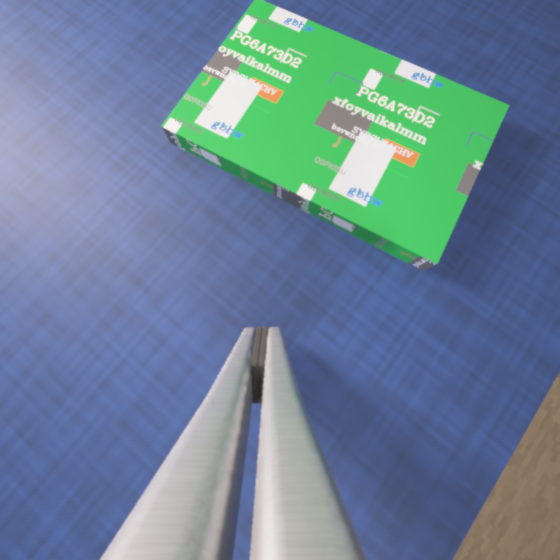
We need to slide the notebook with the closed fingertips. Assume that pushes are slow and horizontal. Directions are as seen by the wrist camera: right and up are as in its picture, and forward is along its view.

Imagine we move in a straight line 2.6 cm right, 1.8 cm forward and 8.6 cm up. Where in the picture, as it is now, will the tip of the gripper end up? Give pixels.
(316, 166)

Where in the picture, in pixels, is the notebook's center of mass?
(333, 124)

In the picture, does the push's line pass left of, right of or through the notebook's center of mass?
Through it

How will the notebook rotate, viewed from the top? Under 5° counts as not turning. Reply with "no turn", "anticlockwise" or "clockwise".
no turn
